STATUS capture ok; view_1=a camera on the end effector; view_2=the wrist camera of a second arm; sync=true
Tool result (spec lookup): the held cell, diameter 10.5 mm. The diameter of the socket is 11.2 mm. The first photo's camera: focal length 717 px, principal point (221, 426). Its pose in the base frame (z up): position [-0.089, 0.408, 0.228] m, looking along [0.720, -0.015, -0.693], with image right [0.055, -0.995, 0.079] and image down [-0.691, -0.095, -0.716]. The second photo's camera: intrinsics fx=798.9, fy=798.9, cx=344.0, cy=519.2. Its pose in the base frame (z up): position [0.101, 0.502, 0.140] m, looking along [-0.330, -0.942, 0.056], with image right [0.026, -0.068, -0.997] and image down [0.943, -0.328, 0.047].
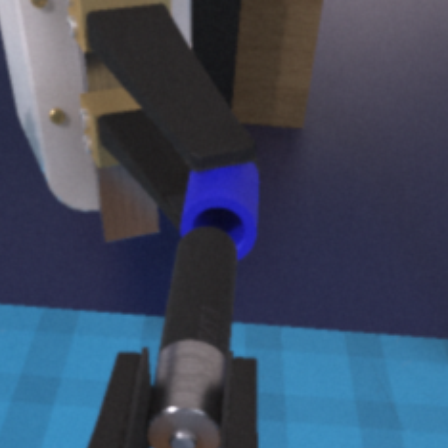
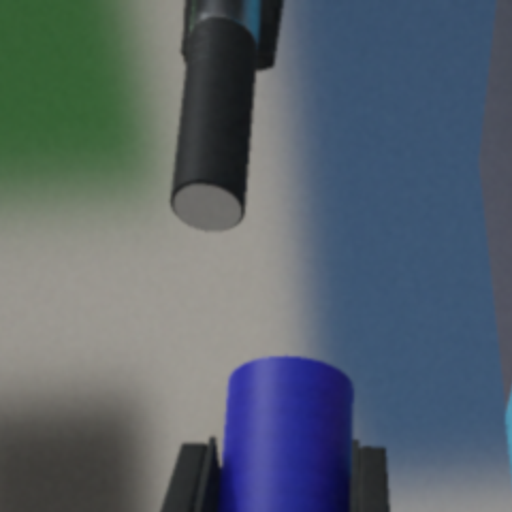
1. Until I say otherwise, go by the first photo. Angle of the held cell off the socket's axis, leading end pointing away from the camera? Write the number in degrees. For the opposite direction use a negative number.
0.0

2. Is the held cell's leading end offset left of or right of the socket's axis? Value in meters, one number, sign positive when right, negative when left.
-0.0016

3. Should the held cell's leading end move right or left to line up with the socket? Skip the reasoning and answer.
Right
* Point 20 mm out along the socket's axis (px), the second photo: (297, 258)
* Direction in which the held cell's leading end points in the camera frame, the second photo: [-0.02, 0.94, -0.33]
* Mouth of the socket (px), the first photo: (218, 231)
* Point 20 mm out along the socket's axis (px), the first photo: (212, 287)

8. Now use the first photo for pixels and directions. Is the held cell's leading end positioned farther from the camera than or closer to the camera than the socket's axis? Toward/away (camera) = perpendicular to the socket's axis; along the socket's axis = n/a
Closer

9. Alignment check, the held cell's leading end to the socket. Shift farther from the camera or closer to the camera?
Farther
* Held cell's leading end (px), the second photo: (207, 209)
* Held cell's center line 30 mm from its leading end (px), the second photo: (223, 48)
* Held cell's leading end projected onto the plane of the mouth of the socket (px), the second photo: (190, 385)
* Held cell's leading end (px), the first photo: (207, 252)
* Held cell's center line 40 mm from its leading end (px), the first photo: (186, 416)
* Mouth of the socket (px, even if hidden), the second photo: (291, 388)
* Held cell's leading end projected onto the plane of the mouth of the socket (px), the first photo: (217, 174)
